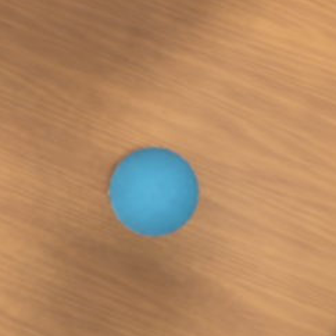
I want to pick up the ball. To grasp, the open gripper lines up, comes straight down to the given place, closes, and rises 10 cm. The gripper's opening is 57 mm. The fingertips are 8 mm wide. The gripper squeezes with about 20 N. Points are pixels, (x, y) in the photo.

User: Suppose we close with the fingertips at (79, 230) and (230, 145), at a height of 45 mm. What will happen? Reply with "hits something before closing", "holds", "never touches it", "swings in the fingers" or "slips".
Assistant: never touches it
